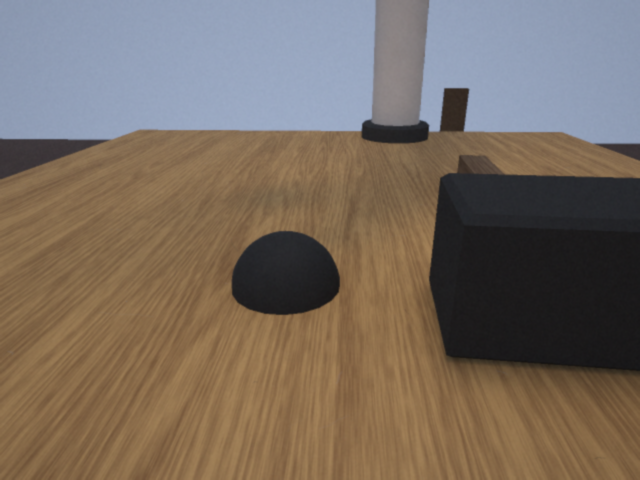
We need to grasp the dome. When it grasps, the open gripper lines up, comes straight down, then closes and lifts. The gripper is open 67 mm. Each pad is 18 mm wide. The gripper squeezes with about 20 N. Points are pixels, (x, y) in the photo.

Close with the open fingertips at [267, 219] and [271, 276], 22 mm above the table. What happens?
It slips out of the fingers as they lift.
